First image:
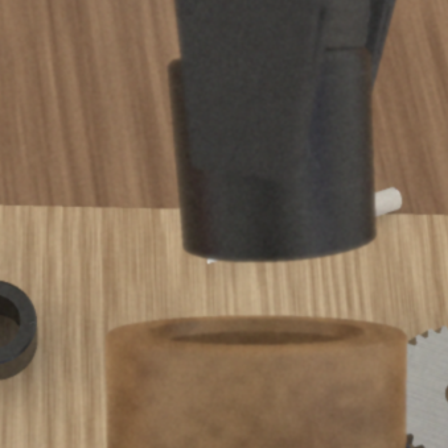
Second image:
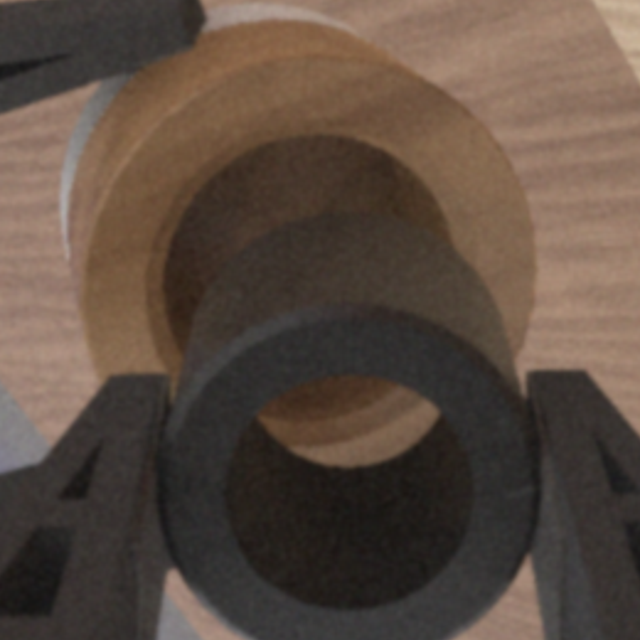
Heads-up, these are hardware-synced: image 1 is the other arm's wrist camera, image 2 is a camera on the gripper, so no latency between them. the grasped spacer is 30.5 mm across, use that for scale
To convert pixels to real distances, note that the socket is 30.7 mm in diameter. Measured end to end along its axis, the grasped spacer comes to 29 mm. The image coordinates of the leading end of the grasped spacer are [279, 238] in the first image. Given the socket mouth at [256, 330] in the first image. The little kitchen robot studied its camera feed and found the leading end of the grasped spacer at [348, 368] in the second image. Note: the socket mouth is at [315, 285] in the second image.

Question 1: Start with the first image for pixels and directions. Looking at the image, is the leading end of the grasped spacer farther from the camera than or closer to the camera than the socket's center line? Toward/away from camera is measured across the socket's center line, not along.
closer

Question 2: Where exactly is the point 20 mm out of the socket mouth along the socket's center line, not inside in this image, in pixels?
[256, 205]

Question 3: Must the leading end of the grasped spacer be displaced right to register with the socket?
no

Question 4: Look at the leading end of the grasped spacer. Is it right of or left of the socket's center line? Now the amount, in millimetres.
right, 3.6 mm

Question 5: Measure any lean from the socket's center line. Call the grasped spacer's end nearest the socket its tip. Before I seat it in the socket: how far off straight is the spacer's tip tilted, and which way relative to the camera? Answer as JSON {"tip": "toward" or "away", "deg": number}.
{"tip": "away", "deg": 11}

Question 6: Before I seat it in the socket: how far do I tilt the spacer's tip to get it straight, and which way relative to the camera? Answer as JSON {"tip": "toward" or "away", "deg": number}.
{"tip": "toward", "deg": 11}

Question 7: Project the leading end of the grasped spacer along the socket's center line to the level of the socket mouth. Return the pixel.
[278, 331]

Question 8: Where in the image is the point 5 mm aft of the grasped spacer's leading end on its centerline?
[277, 207]

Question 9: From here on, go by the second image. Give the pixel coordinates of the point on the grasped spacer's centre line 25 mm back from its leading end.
[349, 476]

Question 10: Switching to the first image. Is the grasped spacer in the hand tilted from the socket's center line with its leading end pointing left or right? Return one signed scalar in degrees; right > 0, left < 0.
4

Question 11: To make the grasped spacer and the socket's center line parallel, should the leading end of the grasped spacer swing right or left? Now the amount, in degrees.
left, 4°

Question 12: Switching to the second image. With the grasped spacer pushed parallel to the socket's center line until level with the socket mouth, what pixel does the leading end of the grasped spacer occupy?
[318, 320]

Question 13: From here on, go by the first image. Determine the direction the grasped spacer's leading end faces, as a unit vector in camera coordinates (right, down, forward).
[0.06, 0.96, 0.26]

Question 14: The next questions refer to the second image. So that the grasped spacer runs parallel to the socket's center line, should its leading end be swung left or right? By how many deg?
left, 12°

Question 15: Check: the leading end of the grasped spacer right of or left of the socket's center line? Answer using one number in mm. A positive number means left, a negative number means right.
-0.3
